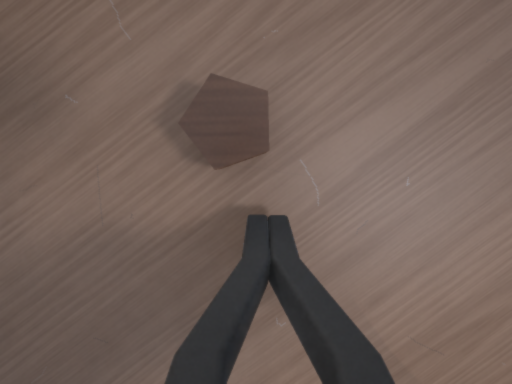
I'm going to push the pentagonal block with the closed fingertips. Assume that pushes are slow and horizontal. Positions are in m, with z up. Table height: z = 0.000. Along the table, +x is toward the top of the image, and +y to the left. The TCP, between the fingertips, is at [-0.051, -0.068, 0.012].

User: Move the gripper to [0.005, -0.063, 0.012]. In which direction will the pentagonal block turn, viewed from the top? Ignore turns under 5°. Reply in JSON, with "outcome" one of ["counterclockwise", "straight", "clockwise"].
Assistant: {"outcome": "counterclockwise"}

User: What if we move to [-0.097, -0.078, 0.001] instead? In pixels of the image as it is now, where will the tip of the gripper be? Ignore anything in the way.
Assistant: [285, 309]

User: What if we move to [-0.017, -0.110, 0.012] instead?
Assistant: [358, 155]

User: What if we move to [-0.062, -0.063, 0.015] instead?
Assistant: [257, 252]

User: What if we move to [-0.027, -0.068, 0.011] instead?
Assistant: [266, 178]

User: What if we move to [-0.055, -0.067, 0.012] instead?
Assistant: [265, 237]
